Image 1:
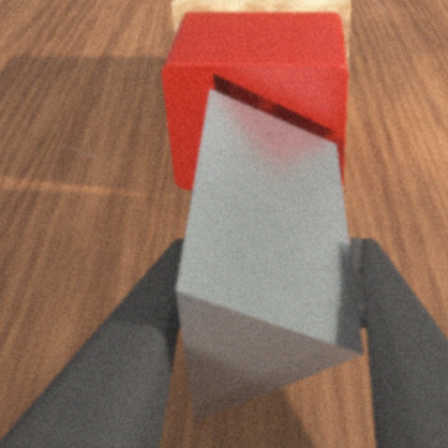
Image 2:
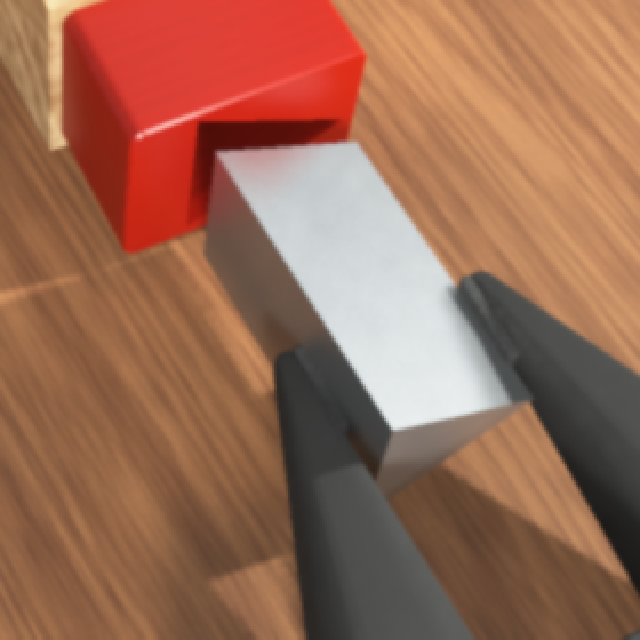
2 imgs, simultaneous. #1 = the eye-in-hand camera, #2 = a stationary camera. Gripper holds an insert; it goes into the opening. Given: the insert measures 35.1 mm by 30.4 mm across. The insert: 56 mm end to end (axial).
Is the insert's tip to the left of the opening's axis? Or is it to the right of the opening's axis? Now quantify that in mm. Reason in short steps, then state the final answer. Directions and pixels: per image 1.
Tip at (255, 146), opening at (257, 131)
Gap along the axis ≈ 6.2 mm
Pushed straight in, it lands at (257, 131)
Its miss has a component of 0.2 px right
Scale that way ≈ 3.86 px/mm
Offset = 0.2 / 3.86 = 0.1 mm
So: right, 0.1 mm
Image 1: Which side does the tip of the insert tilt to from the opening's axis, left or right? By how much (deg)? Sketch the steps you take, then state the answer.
Tip at (255, 146)
50 mm back along its center line: (247, 326)
If it were straight, that would be at (236, 326)
The difference has a component of 11.1 px right
At about 5.59 px/mm, that's 11.1 / 5.59 = 2.0 mm
Its tail end leans asin(2.0 / 50) = 2° that way, so its tip points left
So: left, 2 degrees
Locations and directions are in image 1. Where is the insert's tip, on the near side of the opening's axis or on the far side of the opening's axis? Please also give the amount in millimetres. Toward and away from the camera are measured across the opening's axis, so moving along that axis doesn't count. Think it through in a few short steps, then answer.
Image 1: tip at (255, 146), opening at (257, 131)
Image 2: tip at (259, 184), opening at (242, 157)
Let g be the gap along the axis, d the offset away from image 1's camera, and s the offset to the right in image 1
s ≈ 0.1 mm
In image 1 it looks 3.8 mm out along the axis: 0.61 g + 0.79 d = 3.8
In image 2 it looks 5.6 mm out along the axis: 0.89 g + 0.4 d + 0.2 s = 5.6
Solving: g = 6.3 mm, d = 0.0 mm
So: 0.0 mm
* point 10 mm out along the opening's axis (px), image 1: (254, 156)
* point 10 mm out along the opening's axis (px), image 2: (268, 201)
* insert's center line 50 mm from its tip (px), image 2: (409, 417)
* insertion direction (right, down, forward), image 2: [-0.41, -0.74, 0.54]
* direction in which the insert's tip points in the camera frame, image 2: [-0.45, -0.72, 0.53]
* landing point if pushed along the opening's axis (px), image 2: (243, 157)
